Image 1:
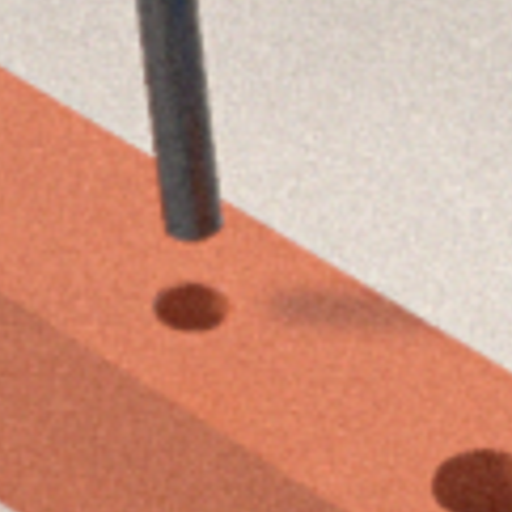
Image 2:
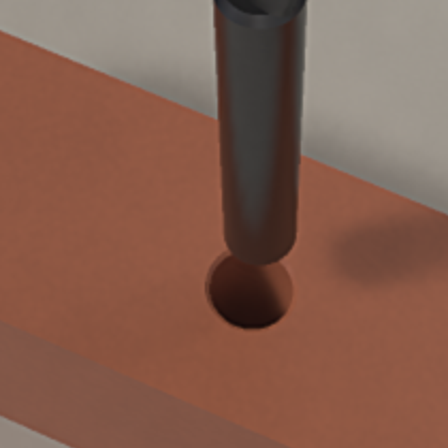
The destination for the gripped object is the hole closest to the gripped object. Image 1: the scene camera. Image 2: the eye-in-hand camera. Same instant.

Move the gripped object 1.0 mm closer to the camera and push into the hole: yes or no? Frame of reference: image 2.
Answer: No. Swing the gripped object's top 6° right, pivoting on its leading end. Then make that move, and slide it straight in.
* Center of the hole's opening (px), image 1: (193, 305)
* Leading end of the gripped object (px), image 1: (193, 229)
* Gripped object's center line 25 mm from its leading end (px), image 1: (167, 10)
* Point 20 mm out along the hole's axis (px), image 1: (188, 144)
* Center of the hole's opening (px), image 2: (251, 287)
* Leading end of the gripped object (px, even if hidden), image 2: (260, 235)
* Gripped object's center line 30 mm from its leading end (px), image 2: (260, 23)
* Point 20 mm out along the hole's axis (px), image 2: (277, 187)
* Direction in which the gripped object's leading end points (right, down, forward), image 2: [0.00, 0.56, 0.83]
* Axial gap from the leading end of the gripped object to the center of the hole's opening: 8.7 mm
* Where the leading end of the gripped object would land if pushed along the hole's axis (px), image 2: (250, 275)
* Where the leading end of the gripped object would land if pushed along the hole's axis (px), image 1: (196, 298)
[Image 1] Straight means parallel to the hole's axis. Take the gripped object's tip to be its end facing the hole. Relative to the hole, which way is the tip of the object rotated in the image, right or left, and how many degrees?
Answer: Right, 4 degrees
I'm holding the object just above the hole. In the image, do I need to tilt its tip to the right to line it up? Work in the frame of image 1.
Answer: No
